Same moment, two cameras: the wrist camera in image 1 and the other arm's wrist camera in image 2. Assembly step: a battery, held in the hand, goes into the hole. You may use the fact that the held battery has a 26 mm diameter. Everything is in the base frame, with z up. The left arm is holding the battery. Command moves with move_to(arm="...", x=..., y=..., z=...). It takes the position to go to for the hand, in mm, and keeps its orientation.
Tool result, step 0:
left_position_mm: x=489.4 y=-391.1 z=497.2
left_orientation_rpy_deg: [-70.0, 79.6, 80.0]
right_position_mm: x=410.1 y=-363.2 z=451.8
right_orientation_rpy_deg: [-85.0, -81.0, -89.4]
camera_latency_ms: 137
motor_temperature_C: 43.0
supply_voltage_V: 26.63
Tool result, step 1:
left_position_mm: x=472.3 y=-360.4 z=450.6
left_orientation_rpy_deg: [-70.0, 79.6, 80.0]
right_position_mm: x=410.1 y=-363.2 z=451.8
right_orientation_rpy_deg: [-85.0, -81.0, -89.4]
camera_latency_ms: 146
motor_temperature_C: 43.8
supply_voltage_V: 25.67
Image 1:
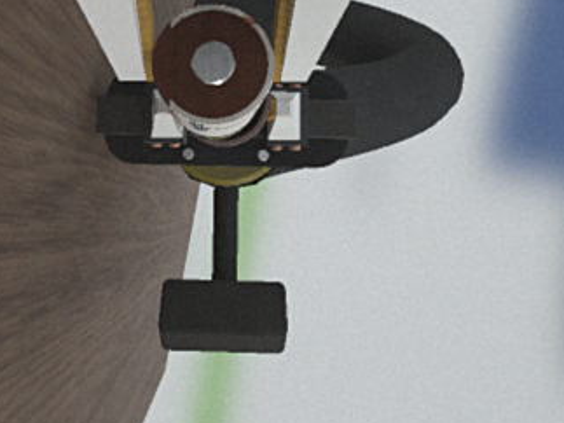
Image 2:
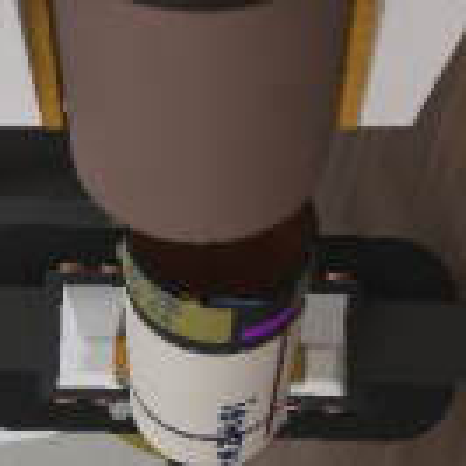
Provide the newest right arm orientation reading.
[-85.0, -81.0, -89.4]

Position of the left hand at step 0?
x=489.4 y=-391.1 z=497.2
